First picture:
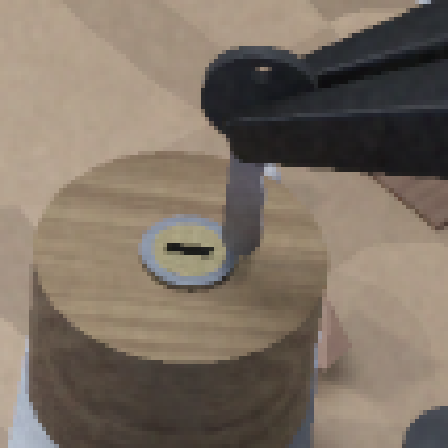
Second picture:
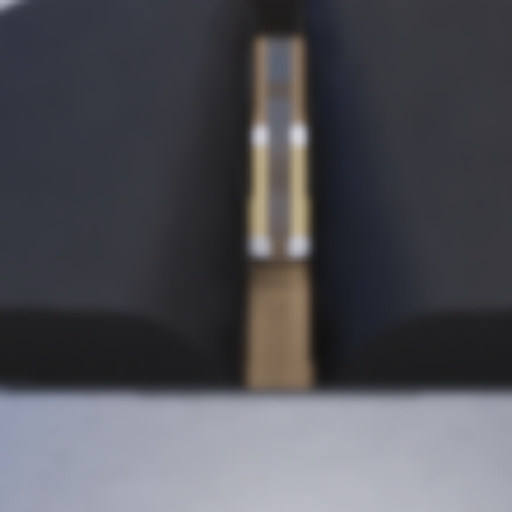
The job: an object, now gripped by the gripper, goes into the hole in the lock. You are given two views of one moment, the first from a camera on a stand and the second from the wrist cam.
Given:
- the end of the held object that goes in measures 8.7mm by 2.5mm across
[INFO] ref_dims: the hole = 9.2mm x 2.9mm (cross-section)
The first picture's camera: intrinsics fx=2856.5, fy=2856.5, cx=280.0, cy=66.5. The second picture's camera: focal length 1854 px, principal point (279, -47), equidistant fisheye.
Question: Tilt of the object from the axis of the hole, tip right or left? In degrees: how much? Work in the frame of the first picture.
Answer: 0 degrees
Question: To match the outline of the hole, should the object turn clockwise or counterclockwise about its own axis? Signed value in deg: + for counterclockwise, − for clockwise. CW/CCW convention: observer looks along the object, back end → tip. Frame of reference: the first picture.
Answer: 0
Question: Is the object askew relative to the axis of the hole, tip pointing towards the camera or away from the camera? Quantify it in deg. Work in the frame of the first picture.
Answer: 0 degrees
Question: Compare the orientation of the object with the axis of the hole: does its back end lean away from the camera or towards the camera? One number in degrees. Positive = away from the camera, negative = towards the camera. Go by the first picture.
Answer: 0
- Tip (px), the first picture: (242, 252)
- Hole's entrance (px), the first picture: (189, 250)
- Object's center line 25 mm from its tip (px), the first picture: (252, 160)
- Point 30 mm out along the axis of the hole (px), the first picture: (200, 140)
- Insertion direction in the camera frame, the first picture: [-0.09, 0.74, 0.66]
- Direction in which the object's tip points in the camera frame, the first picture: [-0.09, 0.74, 0.66]
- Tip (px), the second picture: (279, 253)
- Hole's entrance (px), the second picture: (279, 189)
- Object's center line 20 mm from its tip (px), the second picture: (279, 102)
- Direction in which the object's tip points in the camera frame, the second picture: [0.00, 0.80, 0.59]
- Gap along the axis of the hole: 1.1 mm
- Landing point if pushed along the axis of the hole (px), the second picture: (279, 261)
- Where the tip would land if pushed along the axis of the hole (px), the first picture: (241, 256)
